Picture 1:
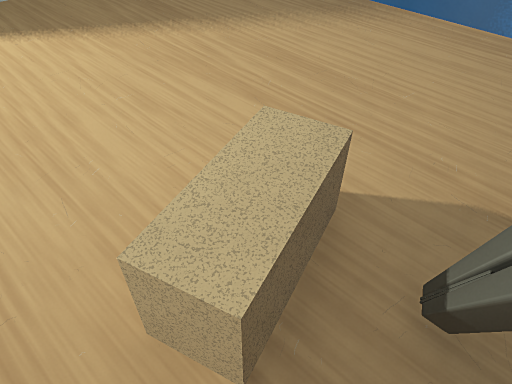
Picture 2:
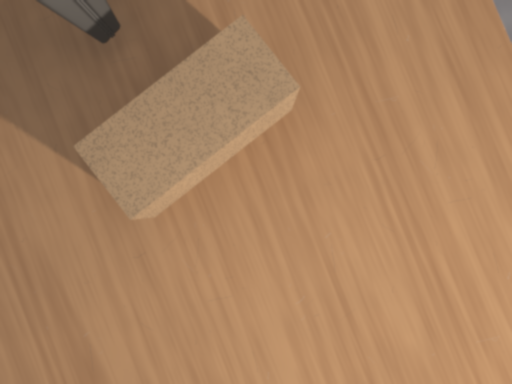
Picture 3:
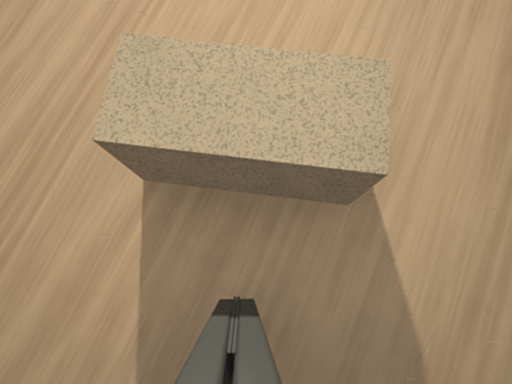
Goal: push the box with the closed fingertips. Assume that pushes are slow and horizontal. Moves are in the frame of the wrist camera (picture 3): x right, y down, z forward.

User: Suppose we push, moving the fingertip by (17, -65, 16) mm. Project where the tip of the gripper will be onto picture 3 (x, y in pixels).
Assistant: (276, 159)

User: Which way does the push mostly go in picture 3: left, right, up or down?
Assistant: up

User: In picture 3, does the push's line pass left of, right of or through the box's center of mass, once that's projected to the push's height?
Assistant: Right of it

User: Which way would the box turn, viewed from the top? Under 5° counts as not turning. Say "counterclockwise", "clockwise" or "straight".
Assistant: counterclockwise
